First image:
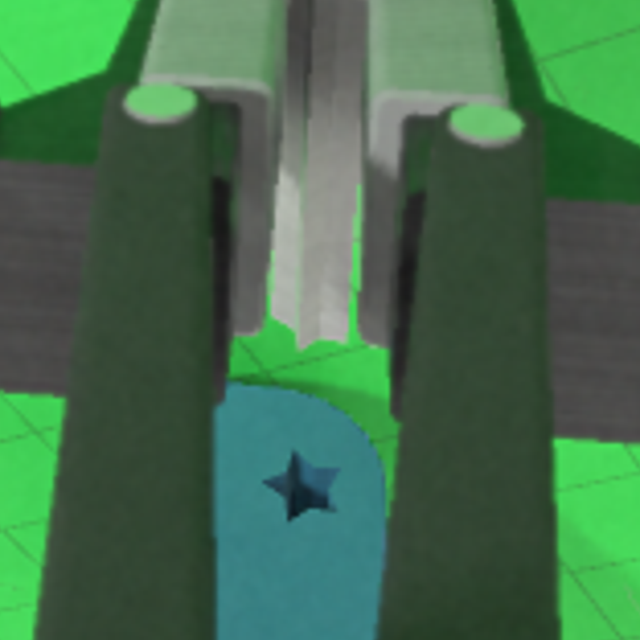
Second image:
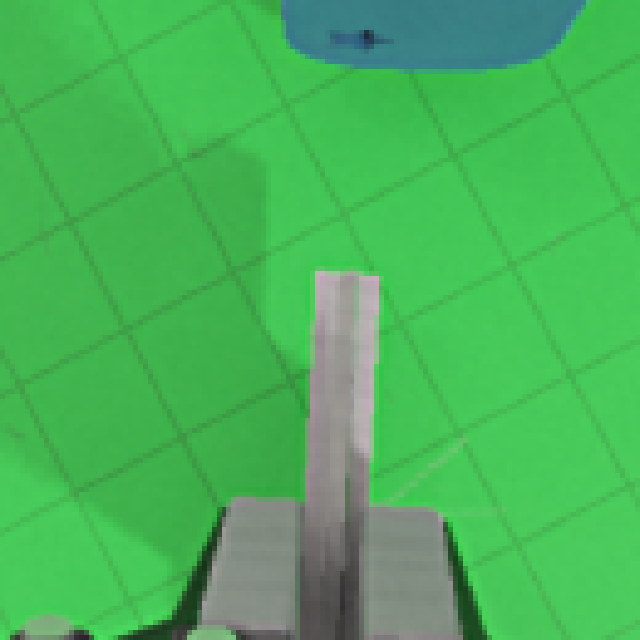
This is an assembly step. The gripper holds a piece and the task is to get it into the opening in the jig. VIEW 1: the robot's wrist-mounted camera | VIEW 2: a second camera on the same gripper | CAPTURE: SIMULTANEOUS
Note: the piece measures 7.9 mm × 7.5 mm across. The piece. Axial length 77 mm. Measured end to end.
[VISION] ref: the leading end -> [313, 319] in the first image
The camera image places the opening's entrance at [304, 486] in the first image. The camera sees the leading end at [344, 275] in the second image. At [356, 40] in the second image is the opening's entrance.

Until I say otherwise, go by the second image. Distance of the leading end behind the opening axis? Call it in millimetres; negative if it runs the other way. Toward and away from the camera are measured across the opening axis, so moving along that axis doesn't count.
0

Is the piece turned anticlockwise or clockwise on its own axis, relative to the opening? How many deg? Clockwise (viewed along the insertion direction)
1 degree anticlockwise
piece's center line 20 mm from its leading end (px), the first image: [320, 179]
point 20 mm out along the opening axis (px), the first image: [310, 370]
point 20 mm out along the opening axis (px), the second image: [348, 208]
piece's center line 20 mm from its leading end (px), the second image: [336, 442]
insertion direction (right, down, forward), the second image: [0.05, -1.00, 0.00]
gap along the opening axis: 28 mm
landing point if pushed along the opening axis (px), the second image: [356, 40]
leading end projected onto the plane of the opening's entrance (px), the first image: [304, 486]
